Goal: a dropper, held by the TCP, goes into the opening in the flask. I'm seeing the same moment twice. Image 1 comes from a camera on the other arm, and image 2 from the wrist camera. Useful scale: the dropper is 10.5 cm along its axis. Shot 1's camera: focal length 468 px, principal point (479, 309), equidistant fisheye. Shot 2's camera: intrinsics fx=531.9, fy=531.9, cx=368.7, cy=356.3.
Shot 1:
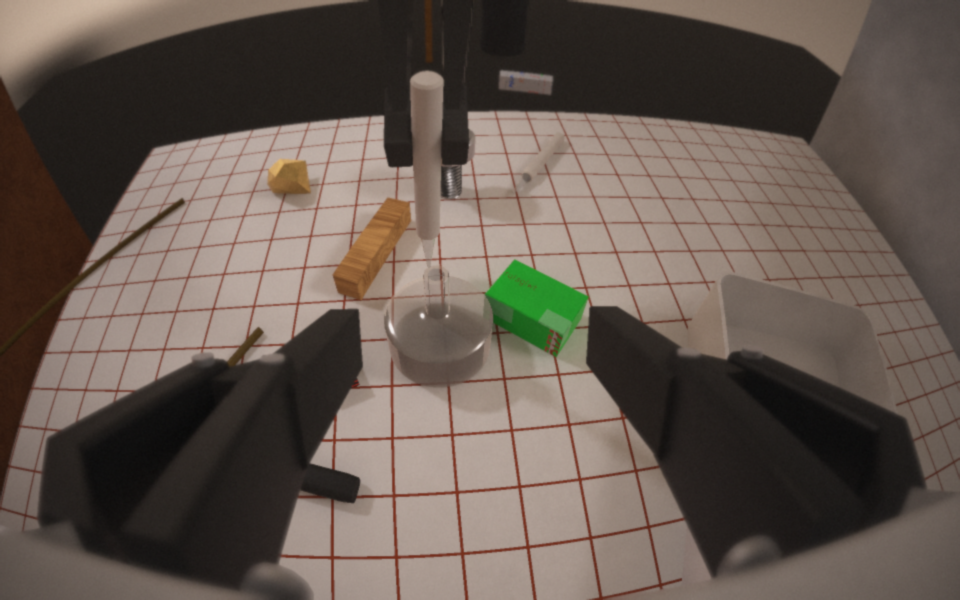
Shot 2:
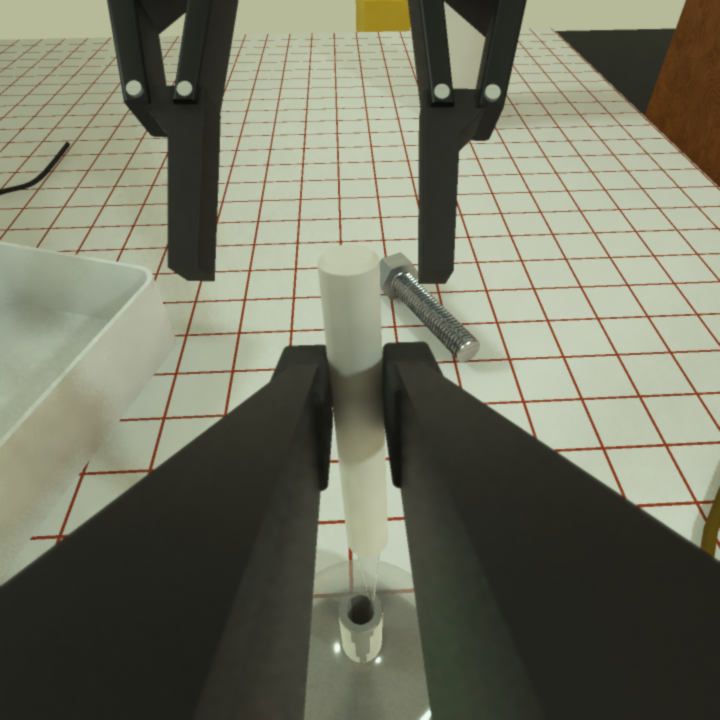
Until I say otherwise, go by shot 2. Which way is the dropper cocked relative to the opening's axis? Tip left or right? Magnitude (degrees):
2° right
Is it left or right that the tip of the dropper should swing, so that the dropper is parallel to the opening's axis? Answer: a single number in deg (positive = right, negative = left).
-2
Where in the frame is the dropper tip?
(371, 598)
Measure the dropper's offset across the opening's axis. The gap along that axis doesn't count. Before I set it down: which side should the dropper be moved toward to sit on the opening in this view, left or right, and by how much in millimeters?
Left, 3.2 millimeters
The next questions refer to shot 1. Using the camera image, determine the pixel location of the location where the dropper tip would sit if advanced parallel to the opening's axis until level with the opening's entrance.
(429, 275)
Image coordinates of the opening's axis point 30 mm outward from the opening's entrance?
(433, 229)
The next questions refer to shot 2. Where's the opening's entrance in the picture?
(360, 609)
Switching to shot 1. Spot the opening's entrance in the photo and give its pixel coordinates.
(436, 274)
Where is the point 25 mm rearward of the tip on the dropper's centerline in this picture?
(428, 234)
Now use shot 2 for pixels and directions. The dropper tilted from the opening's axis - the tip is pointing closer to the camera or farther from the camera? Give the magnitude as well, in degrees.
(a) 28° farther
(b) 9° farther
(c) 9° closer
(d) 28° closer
c
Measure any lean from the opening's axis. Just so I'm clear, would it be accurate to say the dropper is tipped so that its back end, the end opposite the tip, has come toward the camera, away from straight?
No
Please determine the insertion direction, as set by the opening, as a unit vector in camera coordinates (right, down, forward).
[0.00, 0.70, 0.71]
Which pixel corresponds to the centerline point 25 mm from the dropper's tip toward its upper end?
(368, 545)
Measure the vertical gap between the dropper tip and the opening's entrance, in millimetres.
6.5
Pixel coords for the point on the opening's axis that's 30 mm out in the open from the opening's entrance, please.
(358, 566)
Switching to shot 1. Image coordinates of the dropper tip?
(428, 266)
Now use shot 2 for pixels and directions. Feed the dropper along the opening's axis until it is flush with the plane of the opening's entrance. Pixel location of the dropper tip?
(371, 606)
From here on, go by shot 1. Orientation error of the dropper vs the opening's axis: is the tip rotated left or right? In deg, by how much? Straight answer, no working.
1° left
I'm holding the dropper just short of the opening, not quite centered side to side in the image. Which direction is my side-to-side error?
Leftward.
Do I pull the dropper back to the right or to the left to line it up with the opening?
right
